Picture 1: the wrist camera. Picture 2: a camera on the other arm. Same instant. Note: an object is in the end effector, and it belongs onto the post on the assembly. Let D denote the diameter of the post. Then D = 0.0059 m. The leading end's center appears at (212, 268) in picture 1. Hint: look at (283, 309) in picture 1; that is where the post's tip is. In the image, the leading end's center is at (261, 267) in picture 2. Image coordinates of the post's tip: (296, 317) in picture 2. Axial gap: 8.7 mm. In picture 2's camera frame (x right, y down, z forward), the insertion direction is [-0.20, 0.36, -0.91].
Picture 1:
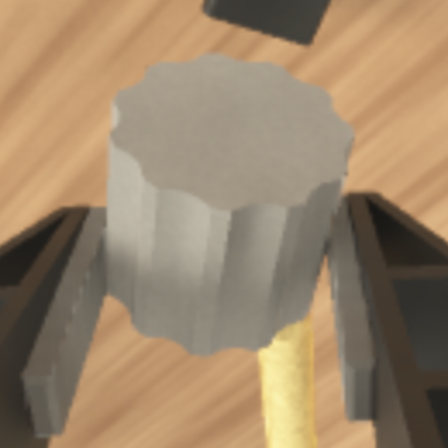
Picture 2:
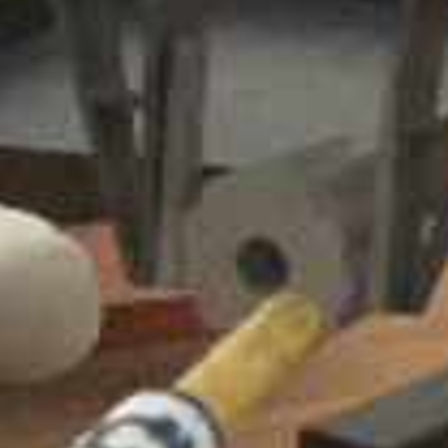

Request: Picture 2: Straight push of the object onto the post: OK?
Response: Not yet. Swing the object's back end 11.4° left, pivoting on its leading end. Shift the object 6.3 mm right and 2.3 mm down in the image. Then push it straight on.
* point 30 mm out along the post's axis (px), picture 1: (267, 62)
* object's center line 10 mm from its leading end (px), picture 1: (223, 190)
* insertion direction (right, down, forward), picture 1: [0.04, 0.78, 0.62]
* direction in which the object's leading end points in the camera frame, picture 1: [-0.15, 0.76, 0.63]
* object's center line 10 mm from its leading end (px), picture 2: (309, 241)
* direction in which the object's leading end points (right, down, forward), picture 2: [-0.39, 0.35, -0.85]
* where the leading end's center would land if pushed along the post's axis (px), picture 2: (233, 291)
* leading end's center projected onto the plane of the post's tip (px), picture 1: (220, 328)

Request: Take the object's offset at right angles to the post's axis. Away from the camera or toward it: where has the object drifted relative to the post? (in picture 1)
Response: Toward it
